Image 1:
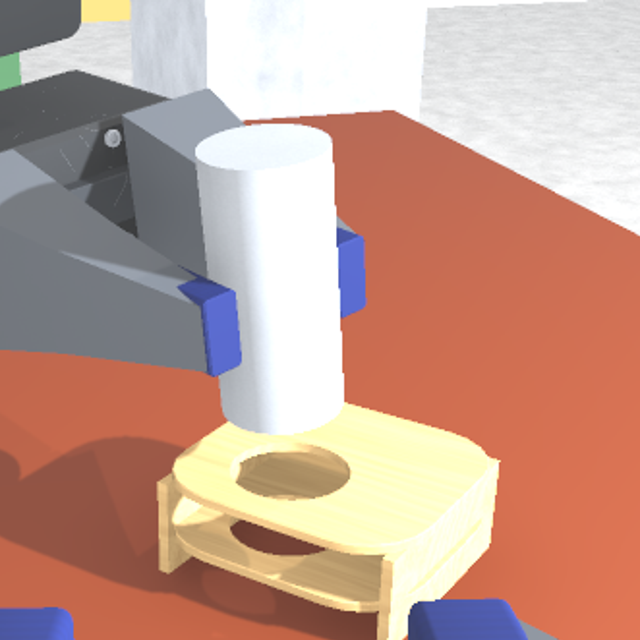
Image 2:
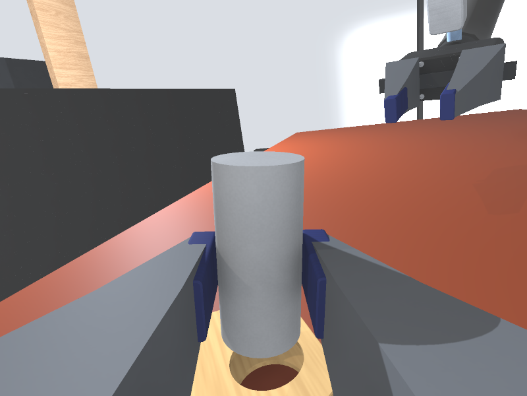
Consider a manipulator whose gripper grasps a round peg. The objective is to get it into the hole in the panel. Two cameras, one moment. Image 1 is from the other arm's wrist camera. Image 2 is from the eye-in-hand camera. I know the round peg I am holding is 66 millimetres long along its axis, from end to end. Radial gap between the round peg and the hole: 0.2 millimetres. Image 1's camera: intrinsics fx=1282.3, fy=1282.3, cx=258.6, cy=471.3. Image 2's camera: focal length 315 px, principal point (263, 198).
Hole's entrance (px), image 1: (290, 470)
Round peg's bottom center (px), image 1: (282, 402)
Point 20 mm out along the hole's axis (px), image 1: (292, 399)
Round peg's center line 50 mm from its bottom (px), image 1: (268, 214)
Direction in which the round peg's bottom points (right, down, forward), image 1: [0.08, 0.84, 0.54]
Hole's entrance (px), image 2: (266, 357)
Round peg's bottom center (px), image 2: (260, 328)
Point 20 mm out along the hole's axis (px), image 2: (259, 317)
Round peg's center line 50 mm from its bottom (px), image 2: (258, 205)
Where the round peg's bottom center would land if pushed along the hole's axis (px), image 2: (266, 364)
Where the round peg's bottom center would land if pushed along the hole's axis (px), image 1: (281, 465)
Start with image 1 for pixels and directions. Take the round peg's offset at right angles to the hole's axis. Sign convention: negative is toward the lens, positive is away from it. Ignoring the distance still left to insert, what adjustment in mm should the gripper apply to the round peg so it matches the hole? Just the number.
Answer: -3
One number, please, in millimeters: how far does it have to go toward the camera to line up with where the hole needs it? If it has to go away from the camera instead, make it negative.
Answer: +3 mm
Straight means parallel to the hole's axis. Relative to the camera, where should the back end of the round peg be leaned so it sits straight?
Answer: Away from the camera
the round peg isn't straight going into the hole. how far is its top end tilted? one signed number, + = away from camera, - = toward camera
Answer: -5°
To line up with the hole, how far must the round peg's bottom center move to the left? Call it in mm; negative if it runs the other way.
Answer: -2
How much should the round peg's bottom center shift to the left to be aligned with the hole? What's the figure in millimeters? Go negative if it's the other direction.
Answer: -2
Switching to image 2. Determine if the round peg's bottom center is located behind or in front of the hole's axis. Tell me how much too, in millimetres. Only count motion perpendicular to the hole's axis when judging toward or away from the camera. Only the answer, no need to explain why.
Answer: In front, 4 mm
